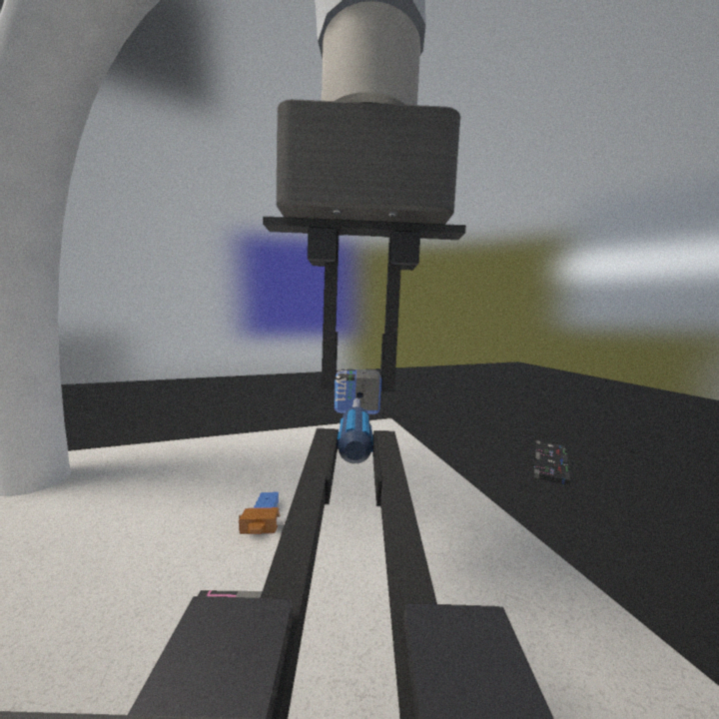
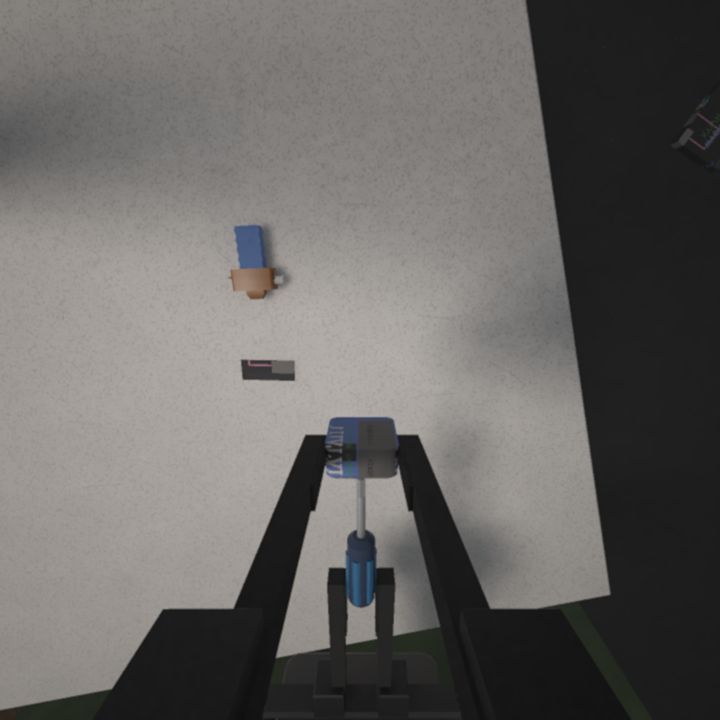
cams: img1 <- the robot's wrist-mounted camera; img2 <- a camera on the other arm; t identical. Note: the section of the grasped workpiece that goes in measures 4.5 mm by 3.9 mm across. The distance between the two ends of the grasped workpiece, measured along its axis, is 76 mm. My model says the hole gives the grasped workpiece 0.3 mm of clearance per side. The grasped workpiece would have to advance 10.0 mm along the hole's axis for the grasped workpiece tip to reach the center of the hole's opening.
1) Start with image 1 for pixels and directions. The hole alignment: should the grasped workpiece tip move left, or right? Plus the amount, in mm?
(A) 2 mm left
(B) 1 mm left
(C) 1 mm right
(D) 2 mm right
D
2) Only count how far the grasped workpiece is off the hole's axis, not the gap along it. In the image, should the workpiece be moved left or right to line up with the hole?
Right
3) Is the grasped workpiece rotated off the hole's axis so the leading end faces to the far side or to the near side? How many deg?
Far side, 3°
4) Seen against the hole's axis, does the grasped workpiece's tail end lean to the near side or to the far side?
Near side
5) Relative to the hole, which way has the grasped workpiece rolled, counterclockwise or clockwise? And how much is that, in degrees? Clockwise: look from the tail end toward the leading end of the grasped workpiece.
Hard to tell from this view: probably between 2° counterclockwise and 39° counterclockwise. A closer look or another angle would help.
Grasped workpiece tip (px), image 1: [356, 401]
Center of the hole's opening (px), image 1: [359, 395]
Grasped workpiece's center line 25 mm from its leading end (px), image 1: [356, 413]
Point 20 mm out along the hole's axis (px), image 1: [359, 405]
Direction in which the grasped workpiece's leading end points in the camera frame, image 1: [0.00, -0.15, 0.99]
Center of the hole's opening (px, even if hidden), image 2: [364, 461]
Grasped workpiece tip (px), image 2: [361, 477]
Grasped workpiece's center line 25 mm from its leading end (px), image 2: [361, 520]
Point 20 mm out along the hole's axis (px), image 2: [364, 495]
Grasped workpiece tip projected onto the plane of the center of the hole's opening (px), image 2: [361, 459]
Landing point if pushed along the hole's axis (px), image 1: [357, 396]
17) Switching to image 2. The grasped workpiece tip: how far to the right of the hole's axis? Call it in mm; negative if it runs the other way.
-2
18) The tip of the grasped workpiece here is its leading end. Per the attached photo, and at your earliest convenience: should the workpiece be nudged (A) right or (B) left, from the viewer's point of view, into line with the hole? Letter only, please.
A
